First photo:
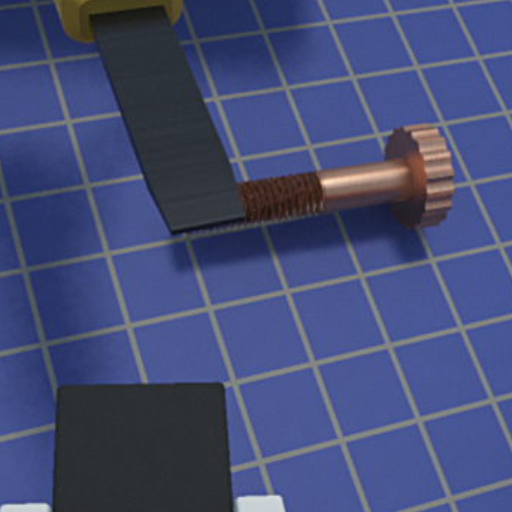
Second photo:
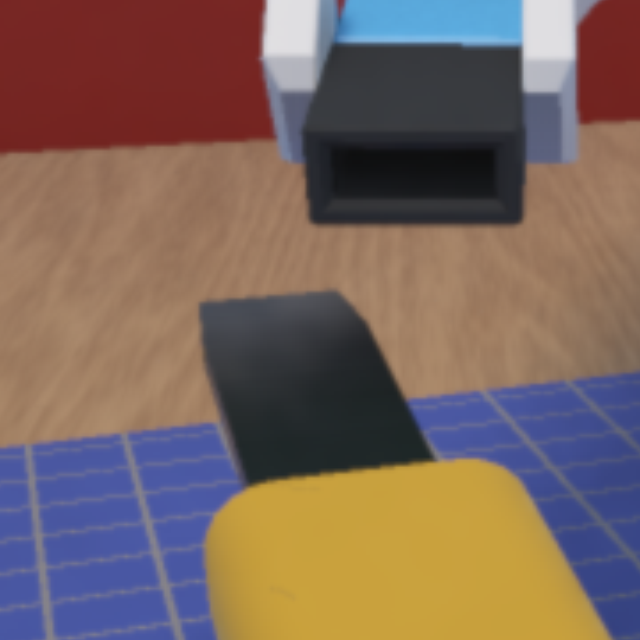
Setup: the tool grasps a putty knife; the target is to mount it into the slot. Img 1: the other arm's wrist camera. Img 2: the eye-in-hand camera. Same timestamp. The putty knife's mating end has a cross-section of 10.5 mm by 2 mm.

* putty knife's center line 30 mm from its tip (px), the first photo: [142, 57]
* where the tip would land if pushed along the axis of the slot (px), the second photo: [306, 186]
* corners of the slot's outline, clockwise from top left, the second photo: [329, 151], [494, 152], [496, 202], [332, 202]
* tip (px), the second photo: [269, 302]
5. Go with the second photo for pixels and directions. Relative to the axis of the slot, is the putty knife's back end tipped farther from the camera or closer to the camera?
closer
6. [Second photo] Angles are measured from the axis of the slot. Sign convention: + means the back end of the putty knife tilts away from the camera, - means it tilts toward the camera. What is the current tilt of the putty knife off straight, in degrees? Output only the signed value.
-5
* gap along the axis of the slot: 24 mm
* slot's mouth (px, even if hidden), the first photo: [141, 401]
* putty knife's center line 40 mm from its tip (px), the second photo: [373, 558]
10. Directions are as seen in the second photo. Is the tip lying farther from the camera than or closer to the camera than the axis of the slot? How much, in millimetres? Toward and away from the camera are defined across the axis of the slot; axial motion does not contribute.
farther, 3 mm
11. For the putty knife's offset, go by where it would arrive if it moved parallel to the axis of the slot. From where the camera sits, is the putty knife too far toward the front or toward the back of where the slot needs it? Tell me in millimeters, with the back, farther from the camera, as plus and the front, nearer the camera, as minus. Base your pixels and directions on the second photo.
+3 mm
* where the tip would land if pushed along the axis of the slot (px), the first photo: [220, 403]
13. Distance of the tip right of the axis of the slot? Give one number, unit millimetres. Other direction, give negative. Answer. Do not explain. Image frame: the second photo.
-8
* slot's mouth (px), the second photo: [413, 177]
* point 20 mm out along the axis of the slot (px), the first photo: [139, 250]
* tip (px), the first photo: [208, 225]
